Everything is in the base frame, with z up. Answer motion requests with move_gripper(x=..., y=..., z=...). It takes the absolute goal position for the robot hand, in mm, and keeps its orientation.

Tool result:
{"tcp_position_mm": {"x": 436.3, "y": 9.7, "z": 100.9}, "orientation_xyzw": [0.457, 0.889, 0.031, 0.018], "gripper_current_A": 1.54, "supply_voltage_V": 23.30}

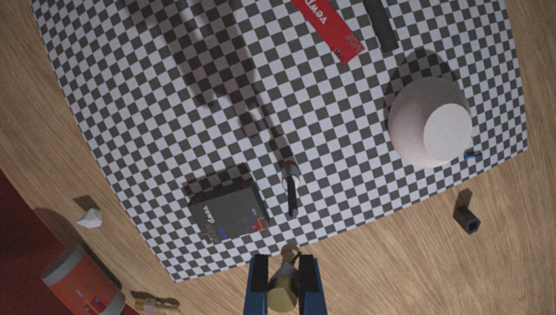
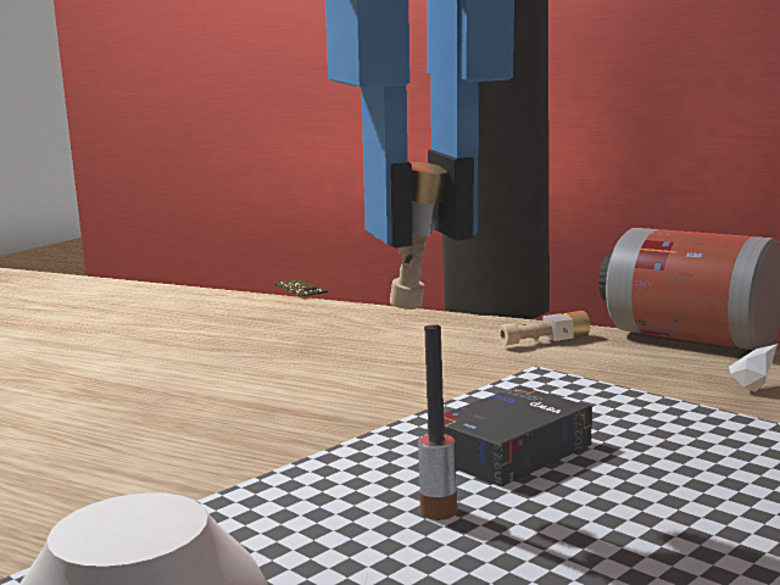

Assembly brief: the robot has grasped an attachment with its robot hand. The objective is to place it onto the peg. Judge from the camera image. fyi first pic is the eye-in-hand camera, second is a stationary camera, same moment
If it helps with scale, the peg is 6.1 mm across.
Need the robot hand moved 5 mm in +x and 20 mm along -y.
move_gripper(x=441.3, y=-10.3, z=100.9)
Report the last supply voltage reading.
23.30 V
